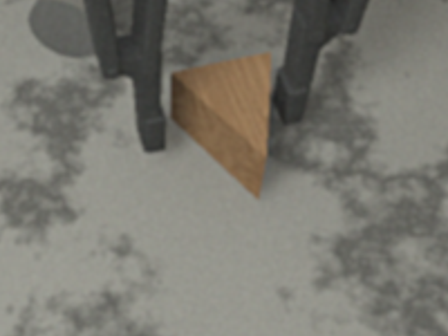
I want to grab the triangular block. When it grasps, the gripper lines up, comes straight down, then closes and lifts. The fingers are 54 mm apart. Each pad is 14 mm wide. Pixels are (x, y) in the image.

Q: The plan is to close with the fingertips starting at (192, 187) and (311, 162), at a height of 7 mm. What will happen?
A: It's held firmly, and lifts cleanly.
